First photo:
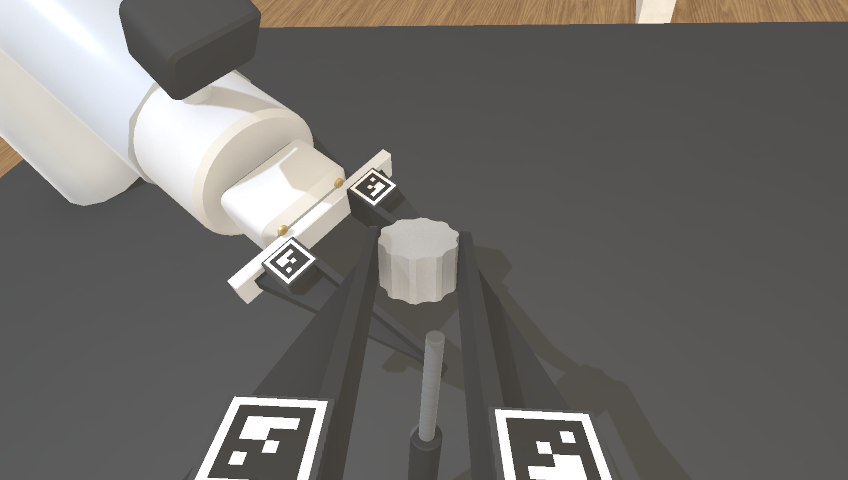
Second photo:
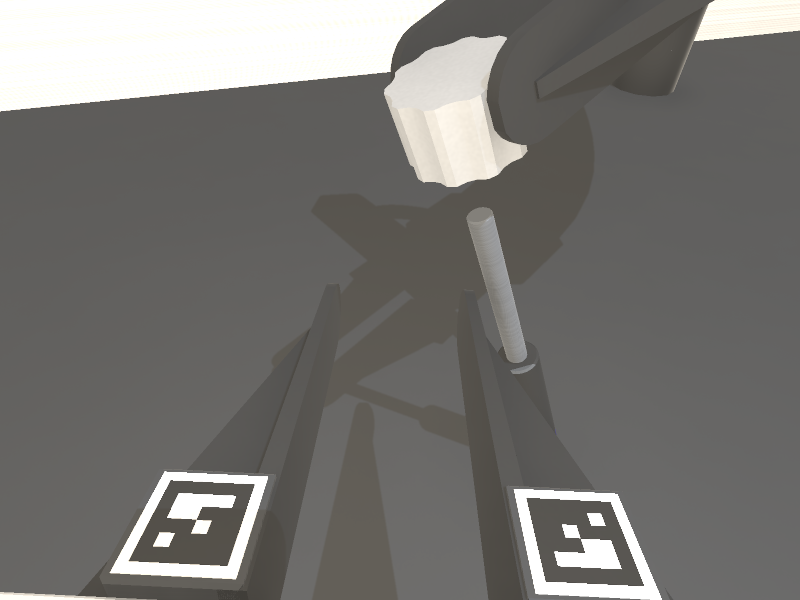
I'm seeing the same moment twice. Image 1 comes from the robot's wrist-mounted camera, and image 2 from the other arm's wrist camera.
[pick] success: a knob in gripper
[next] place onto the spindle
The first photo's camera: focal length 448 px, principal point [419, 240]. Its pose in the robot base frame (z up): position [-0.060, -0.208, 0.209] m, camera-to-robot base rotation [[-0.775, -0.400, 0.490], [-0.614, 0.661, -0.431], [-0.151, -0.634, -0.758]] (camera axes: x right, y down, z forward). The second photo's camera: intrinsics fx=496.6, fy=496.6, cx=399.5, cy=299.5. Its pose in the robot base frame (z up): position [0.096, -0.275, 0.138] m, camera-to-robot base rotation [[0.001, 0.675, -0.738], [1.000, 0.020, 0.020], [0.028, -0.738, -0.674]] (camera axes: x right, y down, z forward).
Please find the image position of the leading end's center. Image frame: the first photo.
[418, 279]
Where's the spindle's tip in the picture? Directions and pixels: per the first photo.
[435, 336]
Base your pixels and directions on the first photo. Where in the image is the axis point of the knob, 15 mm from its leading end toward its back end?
[418, 238]
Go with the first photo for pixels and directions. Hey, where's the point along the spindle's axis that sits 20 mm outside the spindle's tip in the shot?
[439, 289]
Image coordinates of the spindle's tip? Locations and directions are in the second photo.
[479, 214]
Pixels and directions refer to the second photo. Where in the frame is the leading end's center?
[469, 146]
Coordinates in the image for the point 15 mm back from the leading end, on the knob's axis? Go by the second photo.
[450, 73]
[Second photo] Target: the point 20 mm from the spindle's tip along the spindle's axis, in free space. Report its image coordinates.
[458, 138]
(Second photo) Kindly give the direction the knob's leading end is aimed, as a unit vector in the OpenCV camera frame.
[0.32, 0.63, 0.71]
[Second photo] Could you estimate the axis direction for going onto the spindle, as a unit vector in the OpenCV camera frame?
[0.32, 0.68, 0.66]
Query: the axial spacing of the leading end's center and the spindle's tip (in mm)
21.3 mm
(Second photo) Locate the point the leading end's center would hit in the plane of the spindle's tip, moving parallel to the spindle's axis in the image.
[490, 230]
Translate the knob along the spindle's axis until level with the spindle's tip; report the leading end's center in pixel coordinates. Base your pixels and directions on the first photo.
[415, 329]
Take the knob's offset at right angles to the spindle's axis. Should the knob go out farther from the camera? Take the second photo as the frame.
Yes
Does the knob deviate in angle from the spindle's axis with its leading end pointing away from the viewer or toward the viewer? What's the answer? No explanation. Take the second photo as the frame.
Away
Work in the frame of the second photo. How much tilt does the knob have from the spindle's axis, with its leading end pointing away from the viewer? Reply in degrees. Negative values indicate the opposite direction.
4
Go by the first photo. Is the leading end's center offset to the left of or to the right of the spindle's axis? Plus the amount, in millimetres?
Left, 6.8 mm
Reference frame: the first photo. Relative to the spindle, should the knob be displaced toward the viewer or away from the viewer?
Toward the viewer
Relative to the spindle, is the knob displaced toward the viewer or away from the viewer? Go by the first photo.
Away from the viewer
